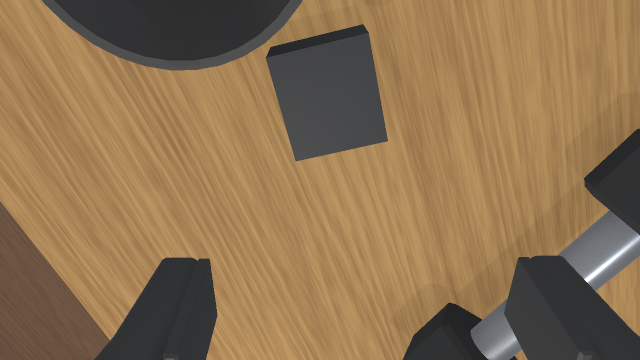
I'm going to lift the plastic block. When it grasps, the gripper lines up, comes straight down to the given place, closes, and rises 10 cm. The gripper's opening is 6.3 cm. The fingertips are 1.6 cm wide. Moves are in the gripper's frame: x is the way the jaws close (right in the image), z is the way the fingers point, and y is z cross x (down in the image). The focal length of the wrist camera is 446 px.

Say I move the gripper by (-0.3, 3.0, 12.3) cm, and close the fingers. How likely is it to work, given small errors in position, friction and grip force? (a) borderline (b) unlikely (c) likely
b

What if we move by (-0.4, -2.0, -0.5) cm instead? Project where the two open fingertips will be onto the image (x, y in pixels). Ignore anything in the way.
(176, 217) and (520, 216)

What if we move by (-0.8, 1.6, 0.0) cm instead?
(185, 342) and (460, 340)

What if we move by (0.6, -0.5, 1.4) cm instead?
(247, 231) and (515, 230)
